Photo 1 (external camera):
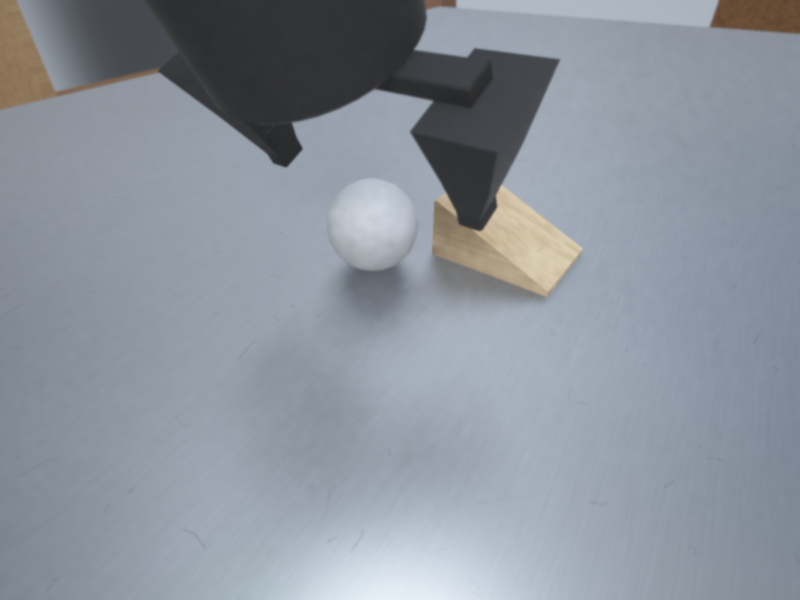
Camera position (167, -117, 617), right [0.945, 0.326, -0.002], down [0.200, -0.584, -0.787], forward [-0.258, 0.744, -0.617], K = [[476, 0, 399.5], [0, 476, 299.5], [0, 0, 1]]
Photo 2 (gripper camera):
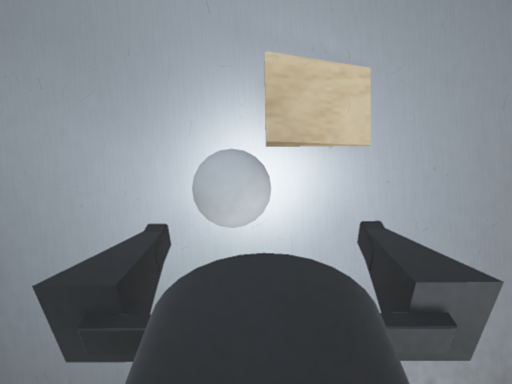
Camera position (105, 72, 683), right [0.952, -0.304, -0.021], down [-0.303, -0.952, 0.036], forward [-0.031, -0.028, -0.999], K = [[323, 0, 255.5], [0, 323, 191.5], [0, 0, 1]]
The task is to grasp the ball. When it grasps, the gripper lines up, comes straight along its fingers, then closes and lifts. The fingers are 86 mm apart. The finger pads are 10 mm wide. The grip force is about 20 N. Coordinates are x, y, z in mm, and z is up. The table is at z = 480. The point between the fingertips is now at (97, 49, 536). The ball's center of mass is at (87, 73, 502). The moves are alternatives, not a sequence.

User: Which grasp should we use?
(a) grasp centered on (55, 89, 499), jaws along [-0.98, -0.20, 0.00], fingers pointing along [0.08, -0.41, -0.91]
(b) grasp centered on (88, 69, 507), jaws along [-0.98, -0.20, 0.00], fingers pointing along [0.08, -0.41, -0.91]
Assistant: (b)
